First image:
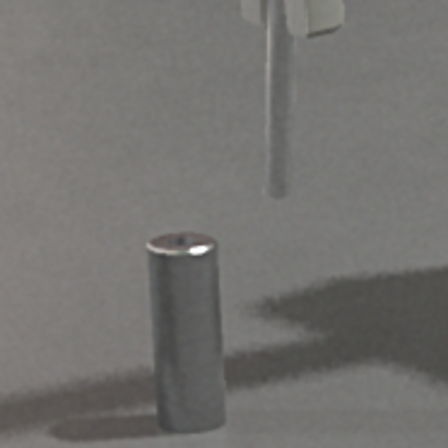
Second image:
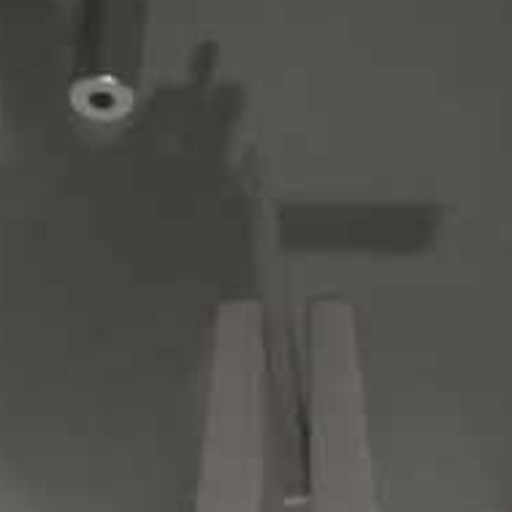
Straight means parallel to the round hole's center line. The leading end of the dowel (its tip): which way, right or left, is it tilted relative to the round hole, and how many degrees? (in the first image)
Left, 4°

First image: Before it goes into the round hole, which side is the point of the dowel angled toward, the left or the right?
It's angled toward the left.

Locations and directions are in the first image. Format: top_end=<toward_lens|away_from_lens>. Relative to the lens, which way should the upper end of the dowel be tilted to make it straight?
top_end=away_from_lens

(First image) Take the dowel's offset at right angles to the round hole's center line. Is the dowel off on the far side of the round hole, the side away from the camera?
No

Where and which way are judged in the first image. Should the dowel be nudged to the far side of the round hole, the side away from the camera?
Yes

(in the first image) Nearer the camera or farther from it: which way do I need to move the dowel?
Farther from it.

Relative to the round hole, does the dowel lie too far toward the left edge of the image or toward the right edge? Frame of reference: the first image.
It lies too far toward the right edge.

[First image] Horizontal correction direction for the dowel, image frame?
left

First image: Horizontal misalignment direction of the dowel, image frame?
right
